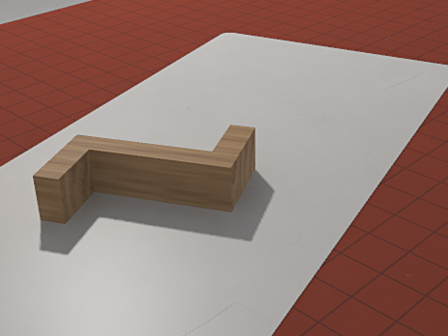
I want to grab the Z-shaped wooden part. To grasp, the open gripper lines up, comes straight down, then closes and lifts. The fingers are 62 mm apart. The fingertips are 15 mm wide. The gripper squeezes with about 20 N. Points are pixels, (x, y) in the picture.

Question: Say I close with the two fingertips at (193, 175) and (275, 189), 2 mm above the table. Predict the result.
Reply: It's held firmly, and lifts cleanly.
